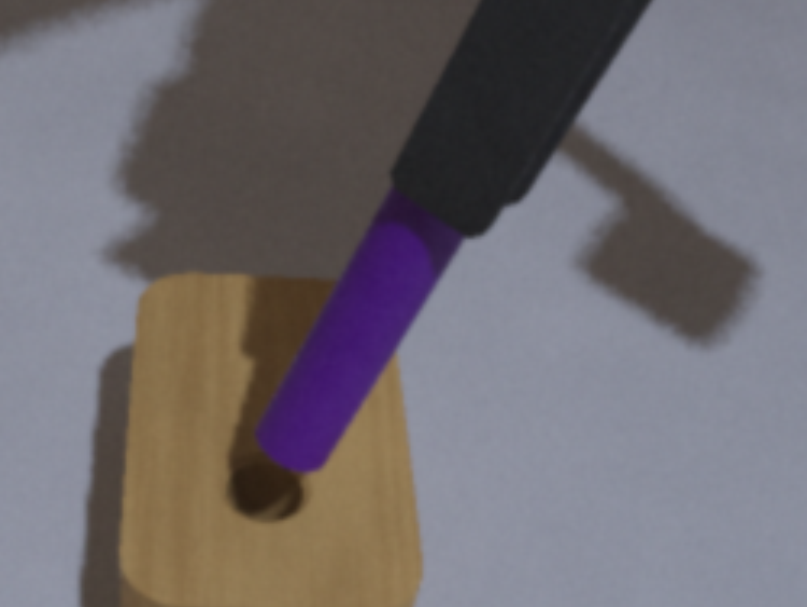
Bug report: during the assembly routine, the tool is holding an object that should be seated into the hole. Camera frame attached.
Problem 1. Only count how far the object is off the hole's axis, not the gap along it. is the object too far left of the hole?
no

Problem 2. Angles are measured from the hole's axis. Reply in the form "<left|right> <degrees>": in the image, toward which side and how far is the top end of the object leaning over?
right 19

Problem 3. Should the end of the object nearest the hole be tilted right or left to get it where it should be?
right

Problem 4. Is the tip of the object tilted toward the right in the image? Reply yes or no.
no

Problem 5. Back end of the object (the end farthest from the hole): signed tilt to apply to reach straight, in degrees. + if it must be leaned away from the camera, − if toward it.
-8°

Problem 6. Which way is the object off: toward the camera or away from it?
Toward the camera, 2 mm.

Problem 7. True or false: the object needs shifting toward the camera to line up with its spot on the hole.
False

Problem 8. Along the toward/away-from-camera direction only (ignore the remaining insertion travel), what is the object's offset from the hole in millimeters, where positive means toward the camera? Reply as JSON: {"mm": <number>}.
{"mm": 2}
